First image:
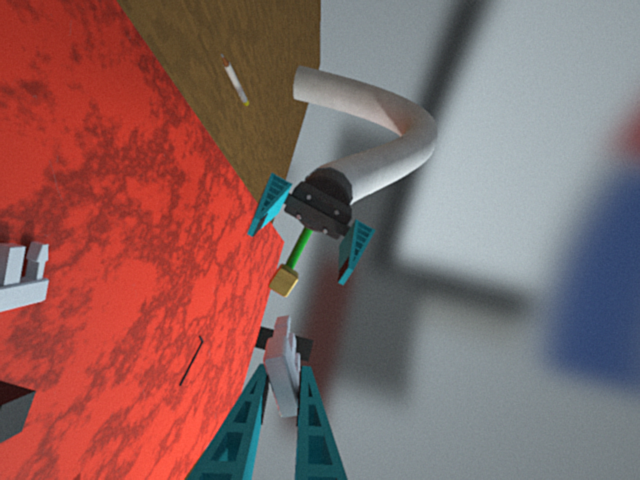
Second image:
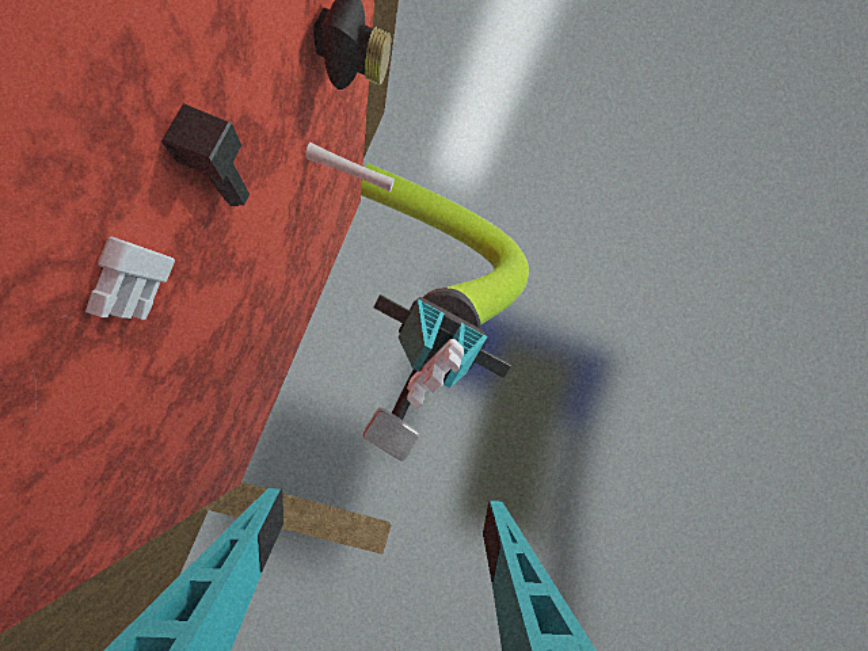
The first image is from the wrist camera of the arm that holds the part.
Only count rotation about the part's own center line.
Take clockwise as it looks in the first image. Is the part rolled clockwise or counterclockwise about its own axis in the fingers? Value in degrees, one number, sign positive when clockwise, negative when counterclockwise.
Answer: -16

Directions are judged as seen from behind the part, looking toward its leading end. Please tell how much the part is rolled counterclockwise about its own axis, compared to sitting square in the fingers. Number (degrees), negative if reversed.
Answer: +16

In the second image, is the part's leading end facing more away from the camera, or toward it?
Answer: toward
